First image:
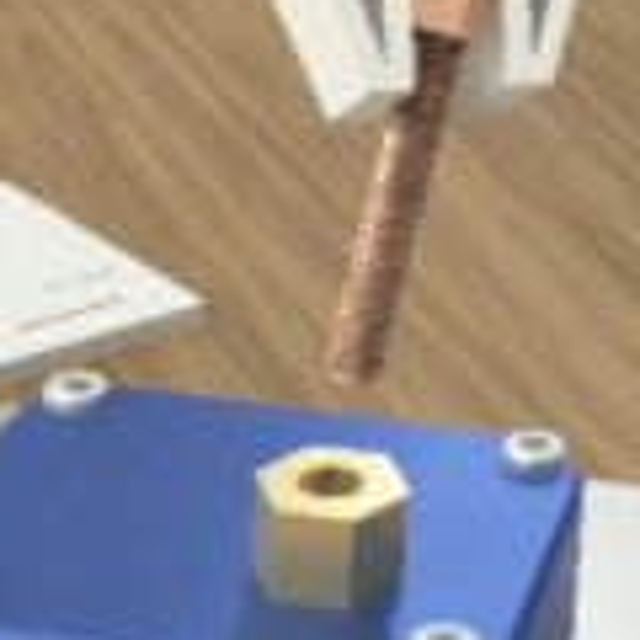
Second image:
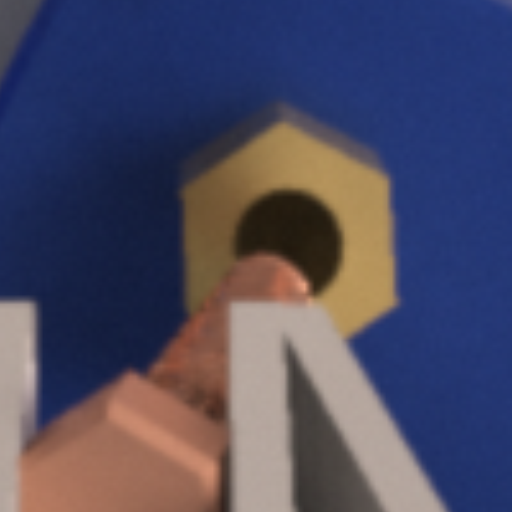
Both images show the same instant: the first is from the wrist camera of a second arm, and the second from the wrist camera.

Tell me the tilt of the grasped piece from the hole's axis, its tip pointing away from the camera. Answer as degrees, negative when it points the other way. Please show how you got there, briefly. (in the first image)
If it were straight, the grasped piece would be seen about 63° from end-on
It's seen about 66° from end-on
Its tail end leans 66 - 63 = 3° away from the camera, so its tip points toward the camera
Answer: -3
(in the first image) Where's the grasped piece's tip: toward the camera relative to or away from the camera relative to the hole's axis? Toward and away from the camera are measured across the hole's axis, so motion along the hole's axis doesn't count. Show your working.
Tip at [353, 374], hole at [331, 482]
Gap along the axis ≈ 9.6 mm
Pushed straight in, it lands at [348, 474]
Its miss has a component of 7.6 px away from the camera
Scale that way ≈ 5.61 px/mm
Offset = 7.6 / 5.61 = 1.4 mm
Answer: Away
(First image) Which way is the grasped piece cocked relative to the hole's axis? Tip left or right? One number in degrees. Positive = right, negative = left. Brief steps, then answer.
Tip at [353, 374]
30 mm back along its center line: [434, 49]
If it were straight, that would be at [369, 47]
The difference has a component of 64.6 px right
At about 12.2 px/mm, that's 64.6 / 12.2 = 5.3 mm
Its tail end leans asin(5.3 / 30) = 10° that way, so its tip points left
Answer: -10
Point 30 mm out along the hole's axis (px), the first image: [347, 160]
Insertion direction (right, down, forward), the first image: [-0.10, 0.95, 0.31]
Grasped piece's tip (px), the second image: [264, 303]
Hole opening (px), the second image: [288, 246]
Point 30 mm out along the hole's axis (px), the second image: [319, 385]
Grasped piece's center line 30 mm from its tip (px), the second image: [151, 474]
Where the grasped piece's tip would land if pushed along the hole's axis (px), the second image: [258, 265]
